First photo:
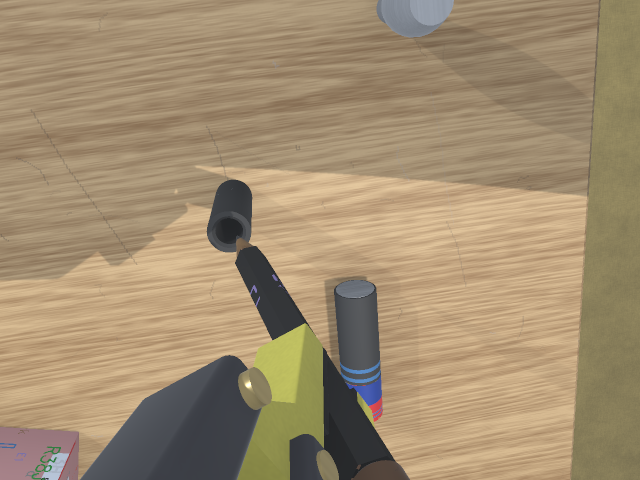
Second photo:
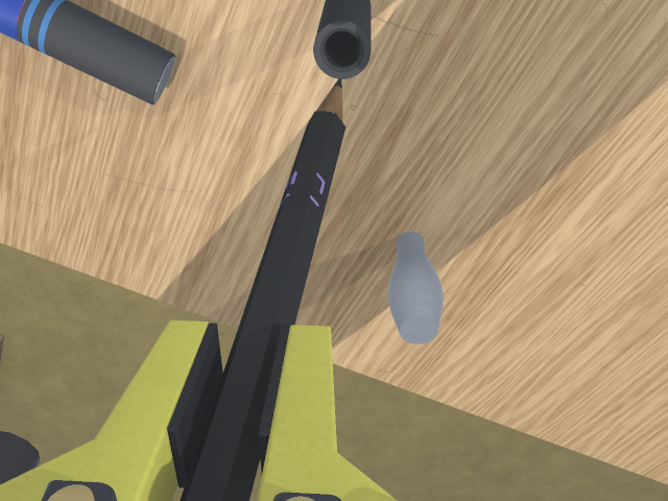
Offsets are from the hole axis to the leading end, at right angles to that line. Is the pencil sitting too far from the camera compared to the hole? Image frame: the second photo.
Yes

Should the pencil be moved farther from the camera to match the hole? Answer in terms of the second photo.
No

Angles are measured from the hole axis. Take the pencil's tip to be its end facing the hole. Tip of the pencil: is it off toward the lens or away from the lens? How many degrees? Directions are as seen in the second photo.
Toward the lens, 11°

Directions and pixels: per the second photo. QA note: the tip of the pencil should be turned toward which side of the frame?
Left
